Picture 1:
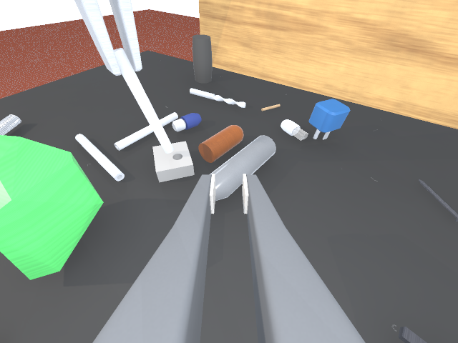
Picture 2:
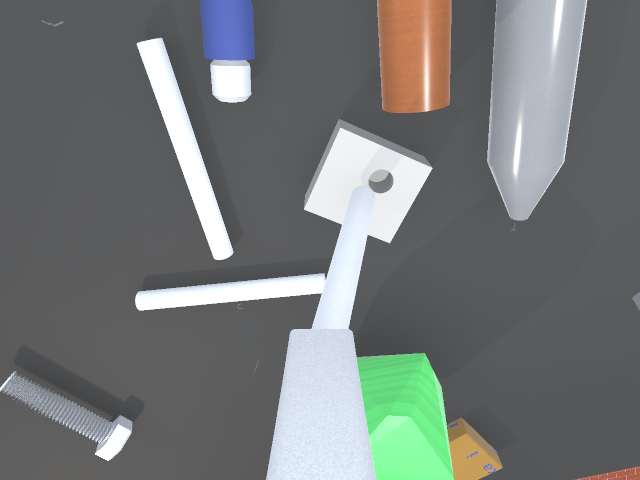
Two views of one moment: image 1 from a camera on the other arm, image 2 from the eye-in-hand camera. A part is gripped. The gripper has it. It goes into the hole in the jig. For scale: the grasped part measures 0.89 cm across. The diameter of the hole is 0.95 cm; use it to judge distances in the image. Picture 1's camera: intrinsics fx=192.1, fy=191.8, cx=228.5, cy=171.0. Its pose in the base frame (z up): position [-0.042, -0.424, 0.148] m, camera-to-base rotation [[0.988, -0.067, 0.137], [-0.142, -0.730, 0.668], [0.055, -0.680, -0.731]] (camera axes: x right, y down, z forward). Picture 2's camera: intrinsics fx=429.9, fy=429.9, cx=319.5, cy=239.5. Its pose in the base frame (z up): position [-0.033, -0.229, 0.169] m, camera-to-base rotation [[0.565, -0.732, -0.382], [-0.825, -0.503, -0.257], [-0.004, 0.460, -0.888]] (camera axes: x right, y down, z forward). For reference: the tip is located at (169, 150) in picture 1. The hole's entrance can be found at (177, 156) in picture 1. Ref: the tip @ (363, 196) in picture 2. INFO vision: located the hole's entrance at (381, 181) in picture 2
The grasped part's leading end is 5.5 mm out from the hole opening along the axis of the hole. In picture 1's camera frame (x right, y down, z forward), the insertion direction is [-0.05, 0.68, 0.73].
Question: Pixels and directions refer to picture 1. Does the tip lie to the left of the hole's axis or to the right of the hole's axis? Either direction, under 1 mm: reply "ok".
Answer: left
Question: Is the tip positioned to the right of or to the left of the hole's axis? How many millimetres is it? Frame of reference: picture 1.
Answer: left, 6.4 mm
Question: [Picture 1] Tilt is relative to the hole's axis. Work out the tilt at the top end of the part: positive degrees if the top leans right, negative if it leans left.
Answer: -13°
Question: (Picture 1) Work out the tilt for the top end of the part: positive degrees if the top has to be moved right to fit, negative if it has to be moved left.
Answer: +13°
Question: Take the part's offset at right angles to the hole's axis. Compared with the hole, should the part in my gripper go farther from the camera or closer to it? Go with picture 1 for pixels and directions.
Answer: It should go closer to the camera.
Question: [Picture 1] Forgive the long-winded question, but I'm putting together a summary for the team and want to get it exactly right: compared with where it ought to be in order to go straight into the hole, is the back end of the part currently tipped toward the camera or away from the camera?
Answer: Away
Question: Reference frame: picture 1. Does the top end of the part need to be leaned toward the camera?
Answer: Yes
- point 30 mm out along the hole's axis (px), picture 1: (172, 131)
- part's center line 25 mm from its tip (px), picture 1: (158, 128)
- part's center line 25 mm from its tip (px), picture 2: (353, 235)
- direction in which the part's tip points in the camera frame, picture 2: [0.20, -0.58, 0.79]
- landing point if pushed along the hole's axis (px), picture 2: (361, 191)
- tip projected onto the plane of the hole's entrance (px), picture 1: (170, 154)
